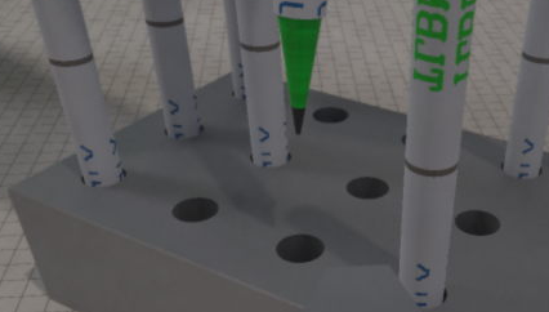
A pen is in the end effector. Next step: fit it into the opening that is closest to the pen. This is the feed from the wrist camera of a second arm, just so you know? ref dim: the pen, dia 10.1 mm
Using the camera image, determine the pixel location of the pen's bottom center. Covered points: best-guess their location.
[298, 134]
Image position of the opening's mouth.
[300, 248]
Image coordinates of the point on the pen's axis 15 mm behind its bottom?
[299, 61]
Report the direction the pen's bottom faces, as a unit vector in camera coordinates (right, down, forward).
[-0.08, 0.82, 0.56]
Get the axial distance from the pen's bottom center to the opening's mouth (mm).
30 mm
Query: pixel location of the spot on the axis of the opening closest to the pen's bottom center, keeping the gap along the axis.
[292, 133]
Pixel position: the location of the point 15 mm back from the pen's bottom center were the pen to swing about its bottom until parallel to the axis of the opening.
[294, 63]
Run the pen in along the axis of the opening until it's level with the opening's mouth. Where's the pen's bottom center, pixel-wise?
[305, 248]
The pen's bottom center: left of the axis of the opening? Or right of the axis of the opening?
right
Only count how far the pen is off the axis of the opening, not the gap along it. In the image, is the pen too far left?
No
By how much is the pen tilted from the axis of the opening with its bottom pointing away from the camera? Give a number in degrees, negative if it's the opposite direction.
-6
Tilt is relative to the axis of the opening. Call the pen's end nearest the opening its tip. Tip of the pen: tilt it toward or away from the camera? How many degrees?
Away, 6°
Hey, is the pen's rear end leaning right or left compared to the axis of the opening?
right
